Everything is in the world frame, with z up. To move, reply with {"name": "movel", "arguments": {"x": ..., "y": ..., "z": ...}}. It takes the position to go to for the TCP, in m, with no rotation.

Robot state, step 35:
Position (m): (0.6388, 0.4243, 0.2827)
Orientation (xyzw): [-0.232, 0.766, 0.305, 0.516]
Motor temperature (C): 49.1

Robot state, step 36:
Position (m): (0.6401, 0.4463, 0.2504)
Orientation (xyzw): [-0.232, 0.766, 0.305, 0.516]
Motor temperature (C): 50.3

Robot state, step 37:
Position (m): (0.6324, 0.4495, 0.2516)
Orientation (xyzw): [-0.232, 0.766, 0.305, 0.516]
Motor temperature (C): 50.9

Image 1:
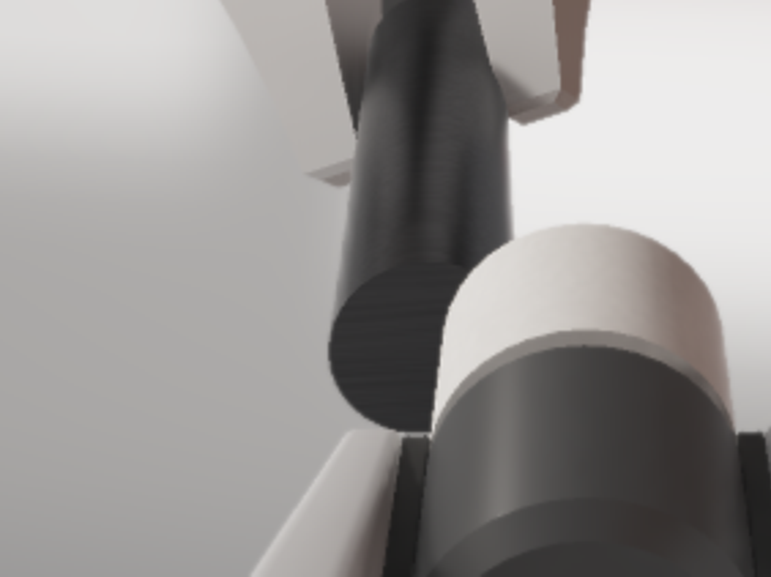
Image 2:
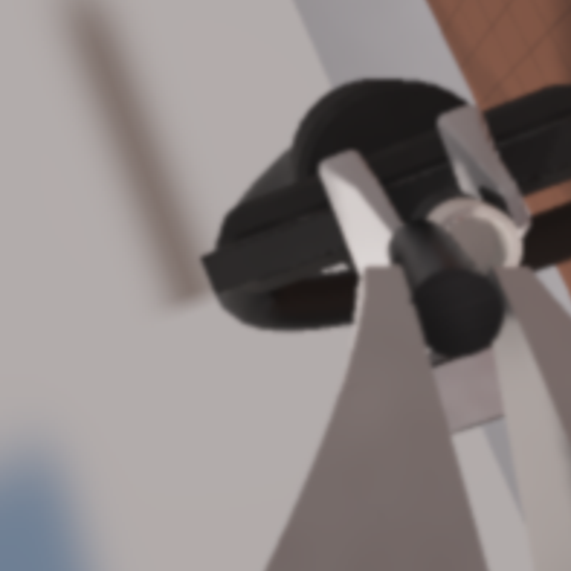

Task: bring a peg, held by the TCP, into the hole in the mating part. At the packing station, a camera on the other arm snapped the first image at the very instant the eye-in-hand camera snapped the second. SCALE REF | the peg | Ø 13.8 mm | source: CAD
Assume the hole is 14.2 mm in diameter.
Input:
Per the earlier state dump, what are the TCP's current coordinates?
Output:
(0.6324, 0.4495, 0.2516)
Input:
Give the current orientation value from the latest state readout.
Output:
[-0.232, 0.766, 0.305, 0.516]
